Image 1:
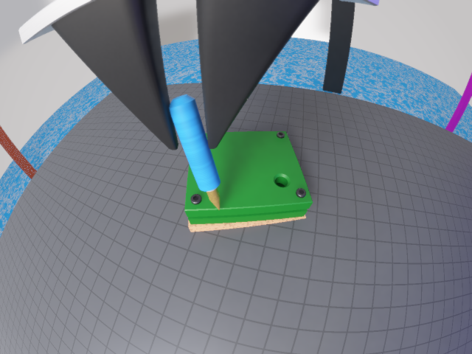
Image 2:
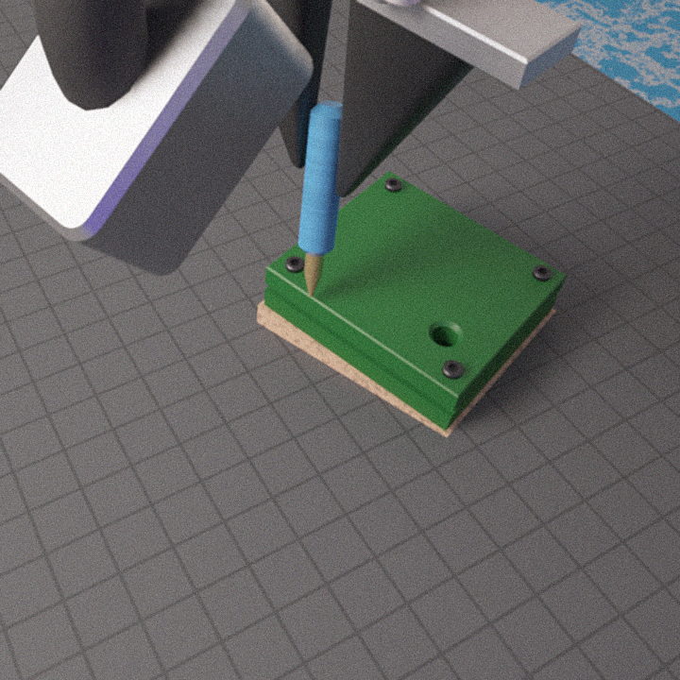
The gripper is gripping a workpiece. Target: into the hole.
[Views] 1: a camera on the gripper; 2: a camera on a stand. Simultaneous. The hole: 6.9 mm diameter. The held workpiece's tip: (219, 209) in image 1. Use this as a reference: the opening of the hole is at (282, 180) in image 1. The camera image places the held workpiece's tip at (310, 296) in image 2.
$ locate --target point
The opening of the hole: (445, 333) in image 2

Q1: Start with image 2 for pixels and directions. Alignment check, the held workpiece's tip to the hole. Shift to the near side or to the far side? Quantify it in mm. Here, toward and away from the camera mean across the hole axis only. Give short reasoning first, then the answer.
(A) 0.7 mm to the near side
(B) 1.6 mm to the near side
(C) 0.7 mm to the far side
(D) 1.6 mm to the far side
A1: Image 2: leading end at (310, 296), hole at (445, 333)
Image 1: leading end at (219, 209), hole at (282, 180)
Let g be the gap along the axis, d the offset away from image 2's camera, and s the offset to the right in image 2
s ≈ -36.3 mm
In image 2 it looks -1.4 mm out along the axis: 0.66 g + 0.75 d + 0.09 s = -1.4
In image 1 it looks -22.0 mm across the axis (right is positive): -0.82 d + 0.57 s = -22.0
Solving: g = 1.0 mm, d = 1.6 mm
Answer: B
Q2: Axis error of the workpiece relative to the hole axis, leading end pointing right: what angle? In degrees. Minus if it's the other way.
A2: 3
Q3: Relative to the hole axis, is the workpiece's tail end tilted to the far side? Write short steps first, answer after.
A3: Leading end at (310, 296)
50 mm back along its center line: (331, 106)
If it were straight, that would be at (328, 143)
The difference has a component of 48.3 px to the far side
At about 2.8 px/mm, that's 48.3 / 2.8 = 17.2 mm
Its tail end leans asin(17.2 / 50) = 20° that way, so its leading end points to the near side
Answer: yes
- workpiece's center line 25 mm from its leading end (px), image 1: (201, 162)
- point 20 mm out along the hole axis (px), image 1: (290, 152)
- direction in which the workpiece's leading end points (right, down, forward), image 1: [0.21, 0.80, 0.57]
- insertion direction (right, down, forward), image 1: [-0.02, 0.63, 0.78]
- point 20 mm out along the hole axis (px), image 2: (462, 281)
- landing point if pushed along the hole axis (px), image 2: (310, 299)
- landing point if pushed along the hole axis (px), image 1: (219, 210)
